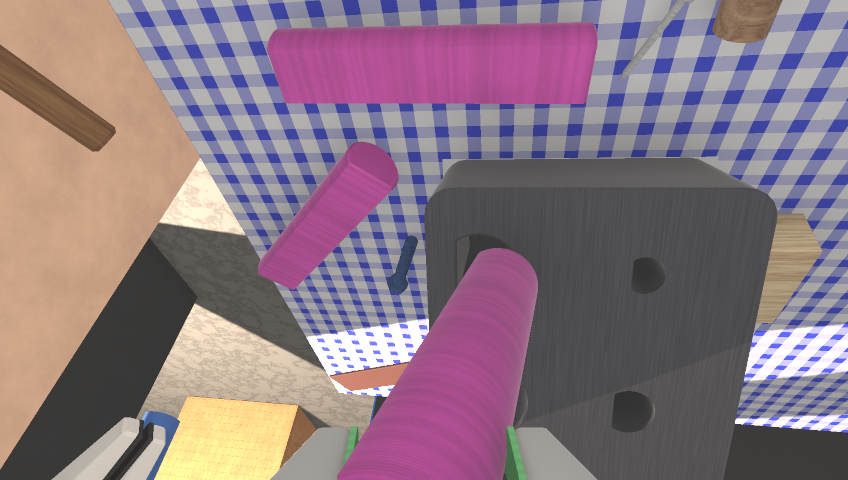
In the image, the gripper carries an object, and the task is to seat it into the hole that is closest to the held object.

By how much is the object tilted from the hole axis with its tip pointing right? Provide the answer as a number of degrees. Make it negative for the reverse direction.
7

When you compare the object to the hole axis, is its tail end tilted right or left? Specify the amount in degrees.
left, 7°

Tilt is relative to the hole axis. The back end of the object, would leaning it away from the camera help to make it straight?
Yes

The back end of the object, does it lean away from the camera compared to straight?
No

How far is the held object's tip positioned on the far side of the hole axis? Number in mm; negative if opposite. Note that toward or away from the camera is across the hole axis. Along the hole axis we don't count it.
-1

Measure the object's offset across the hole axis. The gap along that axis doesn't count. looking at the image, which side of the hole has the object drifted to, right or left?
right

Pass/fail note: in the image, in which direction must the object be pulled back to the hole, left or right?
Left
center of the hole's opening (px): [479, 270]
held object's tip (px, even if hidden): [499, 283]
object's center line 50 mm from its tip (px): [476, 340]
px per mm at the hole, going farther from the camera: 2.2
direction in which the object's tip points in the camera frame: [0.28, -0.26, 0.93]
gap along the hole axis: 12 mm
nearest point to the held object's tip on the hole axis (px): [477, 282]
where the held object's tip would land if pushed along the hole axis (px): [500, 271]
